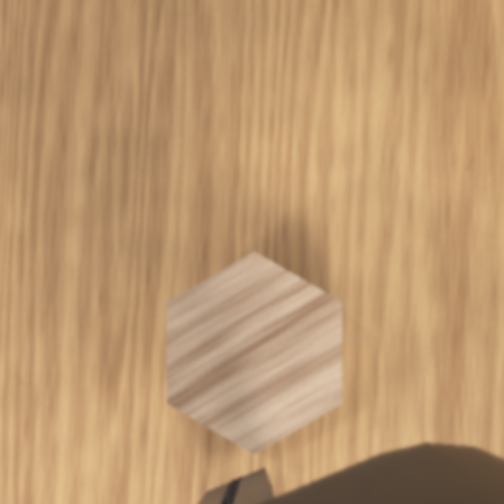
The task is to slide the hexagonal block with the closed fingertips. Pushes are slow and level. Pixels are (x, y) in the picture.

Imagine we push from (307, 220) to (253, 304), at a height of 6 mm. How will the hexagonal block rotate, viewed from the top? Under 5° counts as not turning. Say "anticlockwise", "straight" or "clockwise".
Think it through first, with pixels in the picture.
In the picture, it goes mostly down.
The center of mass is at (256, 350).
The push's line passes left of the center of mass.
Pushing down, left of the center of mass, turns it counterclockwise.
Answer: anticlockwise
